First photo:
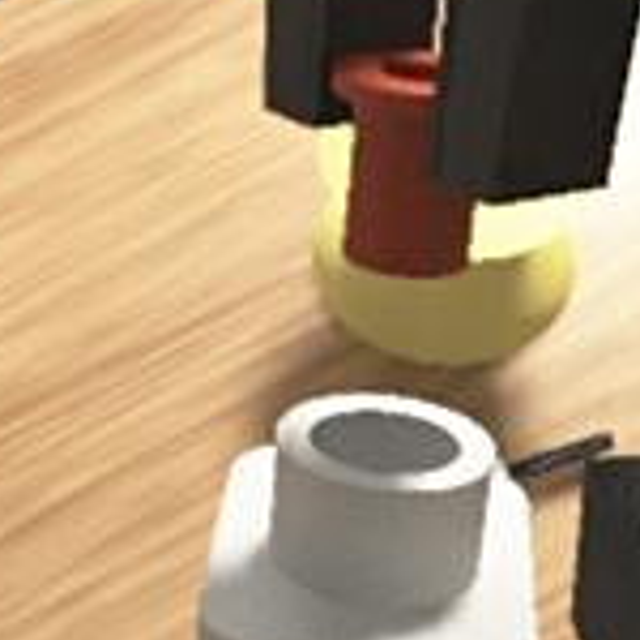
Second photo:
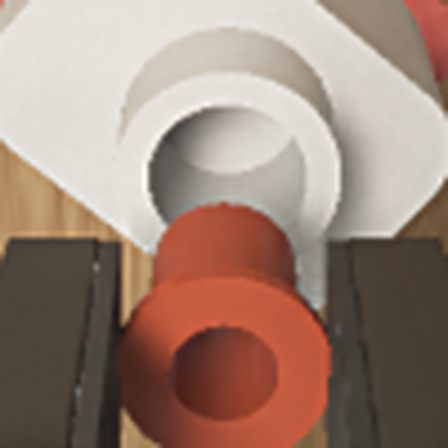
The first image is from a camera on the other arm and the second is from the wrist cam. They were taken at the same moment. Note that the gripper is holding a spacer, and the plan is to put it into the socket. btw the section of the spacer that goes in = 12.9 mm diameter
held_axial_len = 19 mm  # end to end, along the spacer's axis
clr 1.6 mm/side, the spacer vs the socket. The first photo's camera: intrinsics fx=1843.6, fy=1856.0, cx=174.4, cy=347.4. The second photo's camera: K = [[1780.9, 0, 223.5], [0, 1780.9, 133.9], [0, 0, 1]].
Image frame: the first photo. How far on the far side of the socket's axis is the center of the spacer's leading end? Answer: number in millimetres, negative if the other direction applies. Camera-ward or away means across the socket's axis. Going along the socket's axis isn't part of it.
0.4
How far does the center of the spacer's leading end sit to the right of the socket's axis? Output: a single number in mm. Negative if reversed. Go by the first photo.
0.0
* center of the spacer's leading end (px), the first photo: x=405, y=256
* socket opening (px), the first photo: x=385, y=440
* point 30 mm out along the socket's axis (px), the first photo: x=415, y=161
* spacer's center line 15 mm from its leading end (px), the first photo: x=421, y=109
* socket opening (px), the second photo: x=227, y=179
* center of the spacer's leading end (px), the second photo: x=224, y=267
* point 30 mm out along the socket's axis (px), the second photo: x=227, y=324
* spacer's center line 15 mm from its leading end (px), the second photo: x=224, y=351
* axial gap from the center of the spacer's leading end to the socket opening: 20.1 mm
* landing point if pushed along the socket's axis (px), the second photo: x=224, y=176
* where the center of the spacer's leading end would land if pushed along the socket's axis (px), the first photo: x=385, y=439
